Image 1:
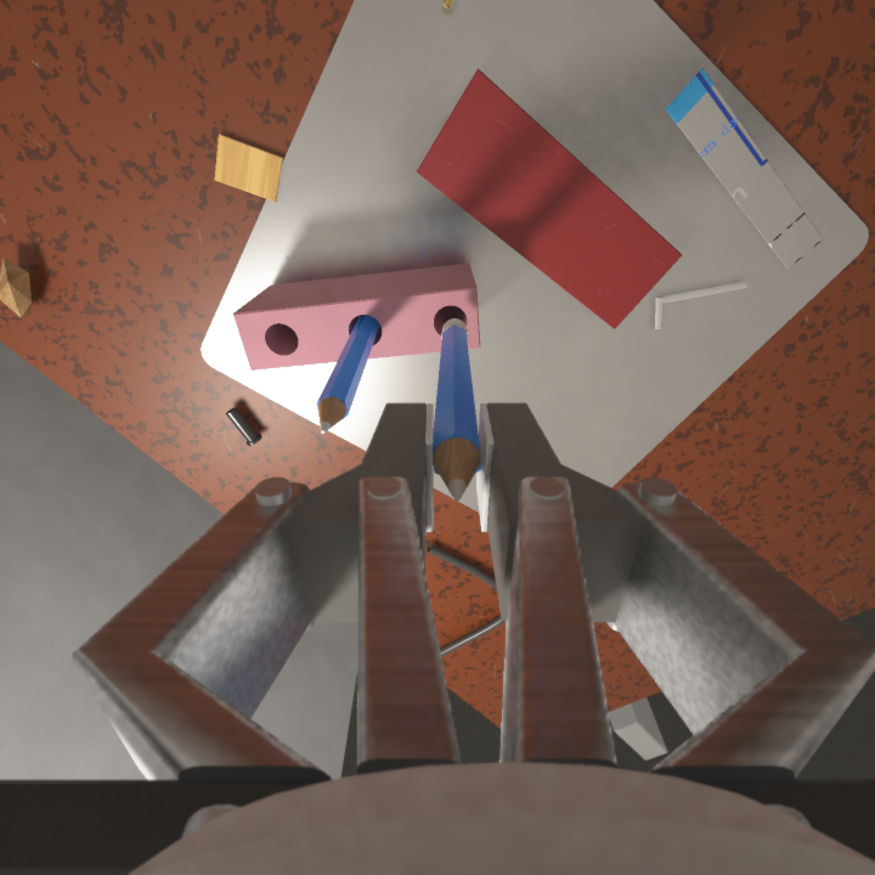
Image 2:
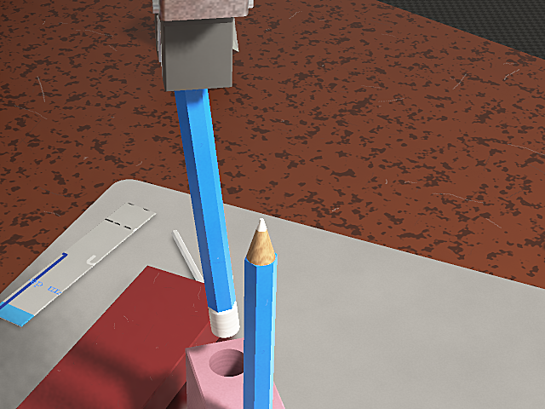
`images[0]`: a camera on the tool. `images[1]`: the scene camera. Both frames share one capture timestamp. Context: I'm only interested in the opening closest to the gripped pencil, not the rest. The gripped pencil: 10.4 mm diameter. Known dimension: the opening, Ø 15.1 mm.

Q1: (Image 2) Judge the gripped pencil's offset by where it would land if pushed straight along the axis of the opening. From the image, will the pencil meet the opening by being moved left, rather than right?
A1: No
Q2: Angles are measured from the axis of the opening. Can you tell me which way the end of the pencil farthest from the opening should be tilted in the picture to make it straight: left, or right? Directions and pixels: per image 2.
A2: Right
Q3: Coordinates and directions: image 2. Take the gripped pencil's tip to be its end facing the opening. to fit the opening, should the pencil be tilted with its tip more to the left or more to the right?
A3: left
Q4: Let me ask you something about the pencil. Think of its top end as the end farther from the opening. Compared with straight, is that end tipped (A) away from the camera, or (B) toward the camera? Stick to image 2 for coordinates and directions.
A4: B
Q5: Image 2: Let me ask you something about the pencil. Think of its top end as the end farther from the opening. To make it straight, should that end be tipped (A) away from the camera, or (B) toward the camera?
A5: A
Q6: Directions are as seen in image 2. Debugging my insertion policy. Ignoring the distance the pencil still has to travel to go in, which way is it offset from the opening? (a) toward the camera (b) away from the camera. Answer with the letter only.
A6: b
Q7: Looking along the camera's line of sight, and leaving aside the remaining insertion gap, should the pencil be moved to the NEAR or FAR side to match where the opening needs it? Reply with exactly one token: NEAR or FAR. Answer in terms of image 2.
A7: NEAR
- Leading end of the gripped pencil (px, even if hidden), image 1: (454, 330)
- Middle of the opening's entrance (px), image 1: (450, 322)
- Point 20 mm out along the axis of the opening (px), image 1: (451, 336)
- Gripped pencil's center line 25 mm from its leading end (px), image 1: (454, 344)
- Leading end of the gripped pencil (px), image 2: (225, 329)
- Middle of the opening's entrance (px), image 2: (229, 362)
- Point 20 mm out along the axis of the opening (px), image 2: (229, 321)
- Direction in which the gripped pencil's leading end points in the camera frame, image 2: [0.08, 0.79, 0.60]
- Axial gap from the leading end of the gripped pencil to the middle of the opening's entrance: 15.2 mm
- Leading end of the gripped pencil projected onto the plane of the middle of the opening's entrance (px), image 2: (225, 360)
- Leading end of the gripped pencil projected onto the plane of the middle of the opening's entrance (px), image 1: (453, 320)
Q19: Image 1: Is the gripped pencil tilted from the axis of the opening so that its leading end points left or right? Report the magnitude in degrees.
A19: 1° right
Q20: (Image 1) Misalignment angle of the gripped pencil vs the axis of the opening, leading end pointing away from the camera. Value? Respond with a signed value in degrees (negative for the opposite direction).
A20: 6
